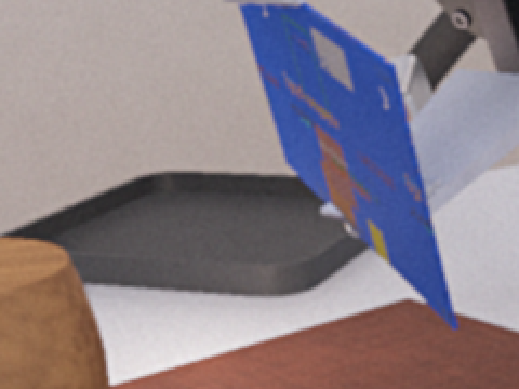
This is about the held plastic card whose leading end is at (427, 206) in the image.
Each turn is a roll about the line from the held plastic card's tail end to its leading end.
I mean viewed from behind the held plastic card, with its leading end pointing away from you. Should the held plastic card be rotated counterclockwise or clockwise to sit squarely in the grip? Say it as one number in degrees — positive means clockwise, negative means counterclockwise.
+7
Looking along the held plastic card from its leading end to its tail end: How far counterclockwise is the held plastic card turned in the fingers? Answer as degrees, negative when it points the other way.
-7
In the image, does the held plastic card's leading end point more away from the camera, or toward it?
toward
